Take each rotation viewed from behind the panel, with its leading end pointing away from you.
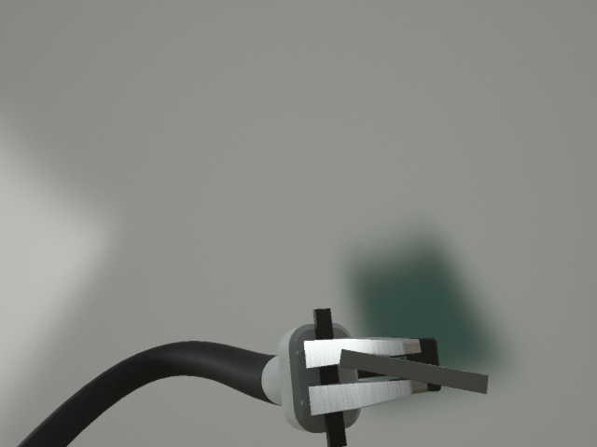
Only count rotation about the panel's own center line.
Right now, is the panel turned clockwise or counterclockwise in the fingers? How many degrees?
16 degrees counterclockwise
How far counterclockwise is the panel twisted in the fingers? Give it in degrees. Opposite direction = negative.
+16
